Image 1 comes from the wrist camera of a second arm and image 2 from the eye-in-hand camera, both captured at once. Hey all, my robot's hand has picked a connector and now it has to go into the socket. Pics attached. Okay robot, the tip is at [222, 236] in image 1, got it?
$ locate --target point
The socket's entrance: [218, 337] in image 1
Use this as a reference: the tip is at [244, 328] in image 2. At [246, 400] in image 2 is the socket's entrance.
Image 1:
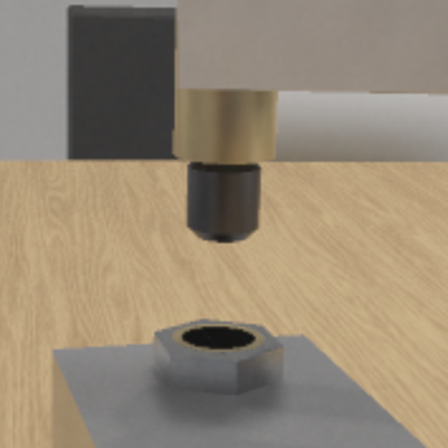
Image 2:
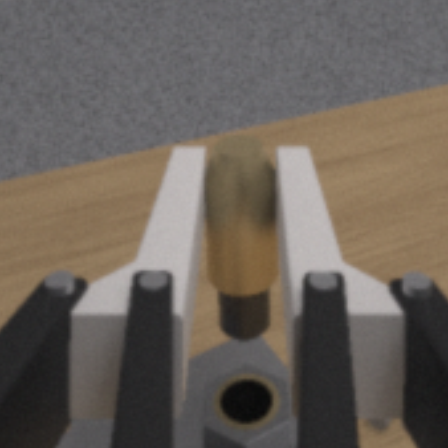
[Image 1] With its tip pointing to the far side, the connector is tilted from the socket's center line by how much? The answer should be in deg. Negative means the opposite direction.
0
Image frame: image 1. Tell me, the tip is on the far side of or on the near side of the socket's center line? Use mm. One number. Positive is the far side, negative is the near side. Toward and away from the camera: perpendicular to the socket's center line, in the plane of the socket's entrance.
0.1
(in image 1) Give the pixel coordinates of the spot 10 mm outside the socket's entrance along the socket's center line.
[220, 282]
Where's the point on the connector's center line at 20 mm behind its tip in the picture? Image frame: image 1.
[225, 119]
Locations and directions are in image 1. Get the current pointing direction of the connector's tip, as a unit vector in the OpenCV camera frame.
[-0.03, 0.96, 0.27]
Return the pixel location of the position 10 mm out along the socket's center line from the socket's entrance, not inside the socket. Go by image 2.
[245, 360]
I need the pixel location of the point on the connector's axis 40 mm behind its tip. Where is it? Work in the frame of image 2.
[239, 164]
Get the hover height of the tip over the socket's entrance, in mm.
18.1 mm
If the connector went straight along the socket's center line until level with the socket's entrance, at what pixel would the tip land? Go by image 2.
[246, 401]
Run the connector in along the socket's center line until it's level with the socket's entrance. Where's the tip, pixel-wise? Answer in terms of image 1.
[219, 337]
